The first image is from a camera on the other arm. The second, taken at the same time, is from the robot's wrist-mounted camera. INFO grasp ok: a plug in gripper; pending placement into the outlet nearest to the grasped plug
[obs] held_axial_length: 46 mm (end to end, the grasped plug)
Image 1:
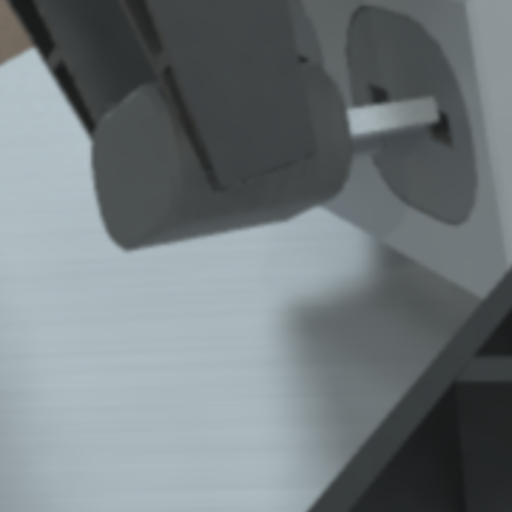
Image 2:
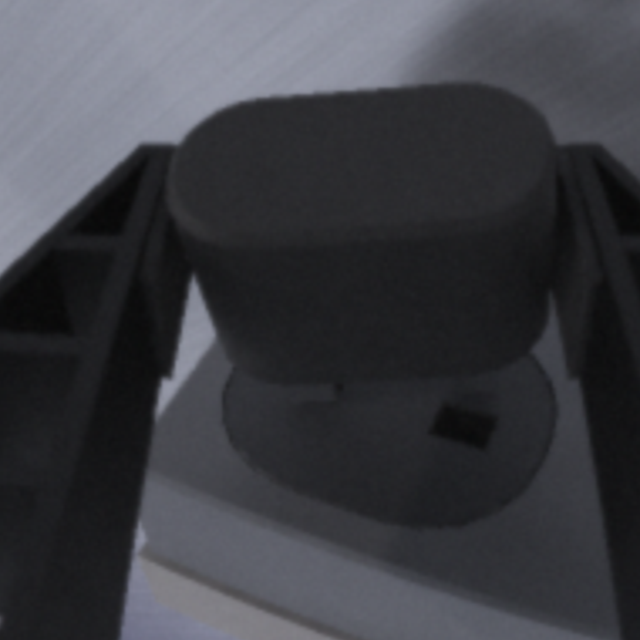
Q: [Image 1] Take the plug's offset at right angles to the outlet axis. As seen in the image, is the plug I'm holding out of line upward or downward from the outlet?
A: downward
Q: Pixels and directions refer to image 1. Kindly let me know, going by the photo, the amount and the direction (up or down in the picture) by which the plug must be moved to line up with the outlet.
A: Up, 1.8 mm
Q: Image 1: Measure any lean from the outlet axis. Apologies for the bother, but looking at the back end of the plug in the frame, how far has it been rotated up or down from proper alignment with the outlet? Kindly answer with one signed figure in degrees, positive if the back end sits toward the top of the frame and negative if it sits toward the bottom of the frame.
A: +8°
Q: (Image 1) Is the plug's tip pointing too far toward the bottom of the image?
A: Yes
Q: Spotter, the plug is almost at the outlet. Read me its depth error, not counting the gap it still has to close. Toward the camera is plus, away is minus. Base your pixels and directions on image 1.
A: -0.7 mm
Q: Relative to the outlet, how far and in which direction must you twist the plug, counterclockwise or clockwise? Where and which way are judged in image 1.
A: Twist it 24° clockwise.
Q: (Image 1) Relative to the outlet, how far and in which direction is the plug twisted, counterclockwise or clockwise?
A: It's twisted 24° counterclockwise.
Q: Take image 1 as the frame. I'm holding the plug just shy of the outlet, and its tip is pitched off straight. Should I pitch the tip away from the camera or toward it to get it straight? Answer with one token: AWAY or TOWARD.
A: TOWARD
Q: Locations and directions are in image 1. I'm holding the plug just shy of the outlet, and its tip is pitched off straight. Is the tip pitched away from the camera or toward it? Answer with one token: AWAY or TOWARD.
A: AWAY
